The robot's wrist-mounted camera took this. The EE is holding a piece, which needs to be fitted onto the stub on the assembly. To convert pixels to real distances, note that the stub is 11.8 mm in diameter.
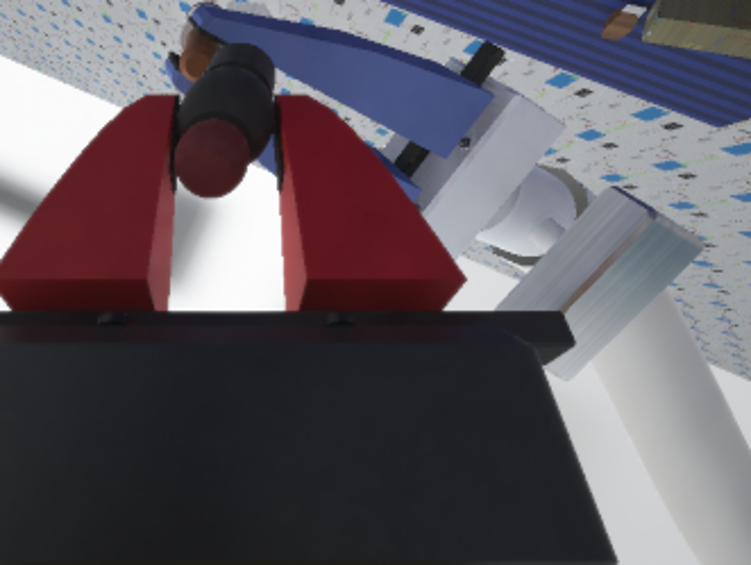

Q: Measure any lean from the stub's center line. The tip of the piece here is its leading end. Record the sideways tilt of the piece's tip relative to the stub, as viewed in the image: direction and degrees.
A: Right, 9°
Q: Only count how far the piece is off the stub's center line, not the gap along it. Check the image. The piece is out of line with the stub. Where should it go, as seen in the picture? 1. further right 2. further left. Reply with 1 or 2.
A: 2
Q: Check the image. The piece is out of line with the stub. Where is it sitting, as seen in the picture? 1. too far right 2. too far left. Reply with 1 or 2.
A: 1
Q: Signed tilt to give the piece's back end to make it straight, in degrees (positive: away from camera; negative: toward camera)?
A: -5°
